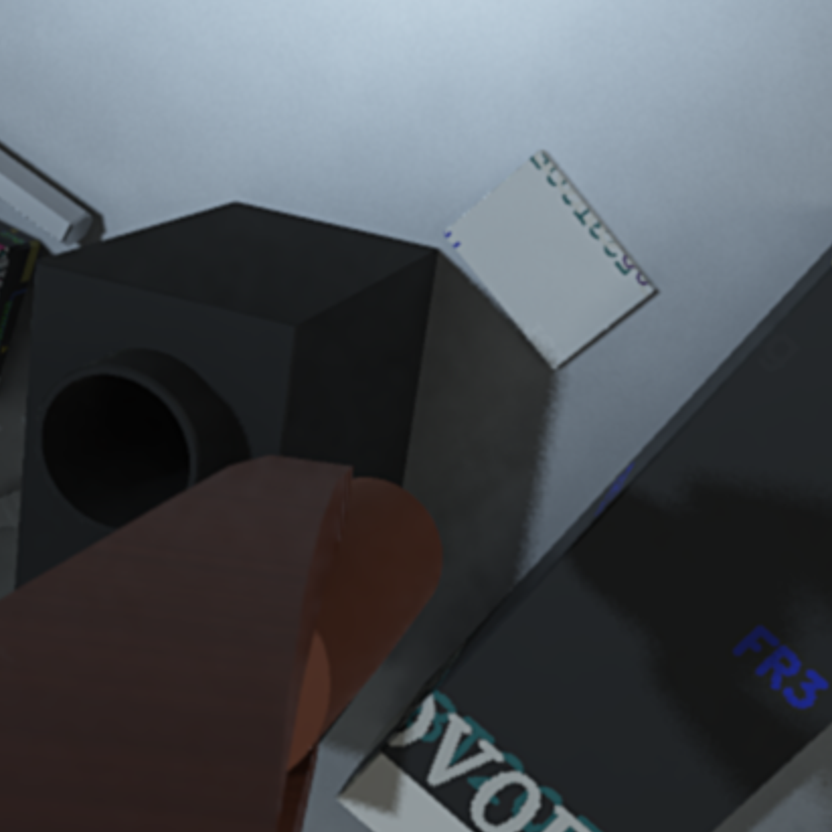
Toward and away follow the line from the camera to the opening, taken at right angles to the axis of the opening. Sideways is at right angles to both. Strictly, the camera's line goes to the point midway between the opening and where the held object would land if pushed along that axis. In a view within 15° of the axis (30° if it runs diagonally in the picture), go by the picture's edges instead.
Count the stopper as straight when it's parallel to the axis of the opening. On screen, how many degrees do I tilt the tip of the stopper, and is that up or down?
5.3°, up
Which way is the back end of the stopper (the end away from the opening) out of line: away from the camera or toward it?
Toward it
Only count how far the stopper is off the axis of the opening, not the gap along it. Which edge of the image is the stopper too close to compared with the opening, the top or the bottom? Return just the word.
bottom
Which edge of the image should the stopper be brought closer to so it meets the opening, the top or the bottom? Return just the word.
top
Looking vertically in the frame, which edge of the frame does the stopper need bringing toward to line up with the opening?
The top edge
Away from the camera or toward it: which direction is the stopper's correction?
Away from the camera.
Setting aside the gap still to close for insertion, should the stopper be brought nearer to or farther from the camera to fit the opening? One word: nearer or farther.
farther
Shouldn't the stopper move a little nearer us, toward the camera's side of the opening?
No
